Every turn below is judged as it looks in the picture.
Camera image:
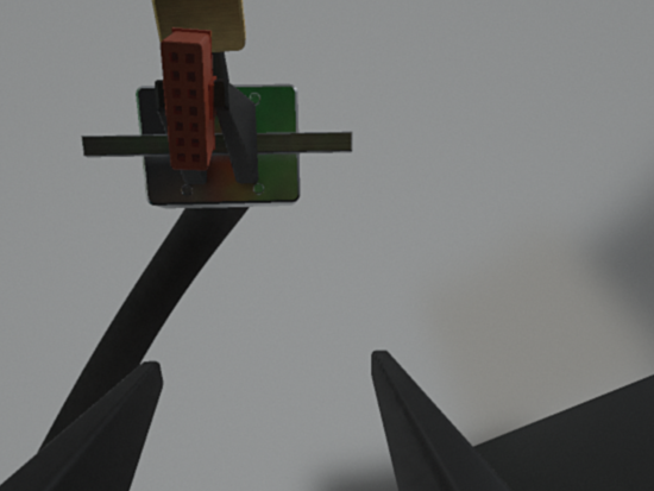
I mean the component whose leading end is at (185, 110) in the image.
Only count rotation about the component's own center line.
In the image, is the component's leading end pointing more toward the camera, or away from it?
toward
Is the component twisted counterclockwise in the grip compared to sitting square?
no
